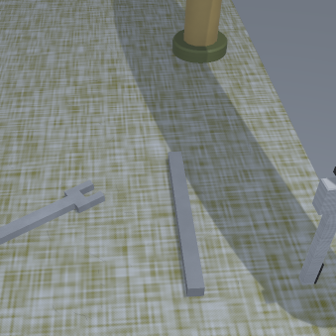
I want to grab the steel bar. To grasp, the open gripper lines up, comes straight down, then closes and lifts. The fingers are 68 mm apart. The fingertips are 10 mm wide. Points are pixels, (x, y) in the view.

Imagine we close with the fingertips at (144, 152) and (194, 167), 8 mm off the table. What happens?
It swings in the fingers, since they grip too far from its center of mass.
